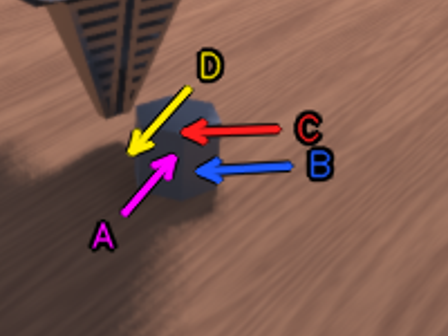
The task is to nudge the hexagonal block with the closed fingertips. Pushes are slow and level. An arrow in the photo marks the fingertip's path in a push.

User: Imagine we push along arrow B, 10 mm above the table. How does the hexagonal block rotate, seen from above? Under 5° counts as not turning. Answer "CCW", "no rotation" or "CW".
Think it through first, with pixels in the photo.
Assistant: The push goes from (288, 166) to (200, 171).
In the photo, it goes mostly left.
The center of mass is at (175, 146). Projected to the push's height, it's at (175, 156).
The push's line passes below the center of mass.
Pushing left, below the center of mass, turns it clockwise.
Answer: CW
